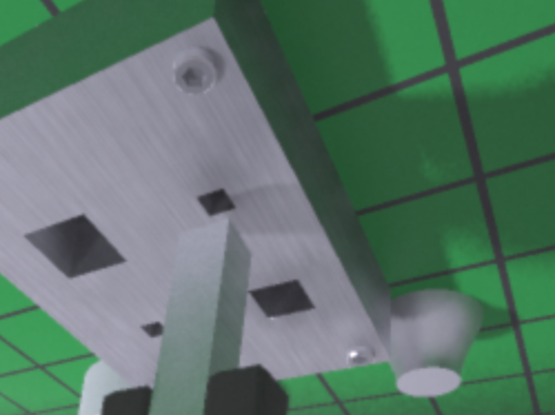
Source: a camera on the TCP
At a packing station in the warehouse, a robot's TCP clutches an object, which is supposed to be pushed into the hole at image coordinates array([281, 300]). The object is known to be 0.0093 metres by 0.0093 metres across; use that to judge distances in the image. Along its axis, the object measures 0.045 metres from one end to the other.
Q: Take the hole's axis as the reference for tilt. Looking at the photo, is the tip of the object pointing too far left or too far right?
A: It's pointing too far right.
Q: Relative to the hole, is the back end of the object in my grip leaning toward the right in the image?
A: No
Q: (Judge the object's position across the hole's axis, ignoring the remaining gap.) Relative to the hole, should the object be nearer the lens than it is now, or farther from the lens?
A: Farther
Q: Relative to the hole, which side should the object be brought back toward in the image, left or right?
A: Right
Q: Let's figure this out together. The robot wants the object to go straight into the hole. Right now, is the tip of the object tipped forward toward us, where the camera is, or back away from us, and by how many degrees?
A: Back away from us, 2.1 degrees.
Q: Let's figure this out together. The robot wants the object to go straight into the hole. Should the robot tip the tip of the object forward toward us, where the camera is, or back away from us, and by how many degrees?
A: Forward toward us, 2.1 degrees.
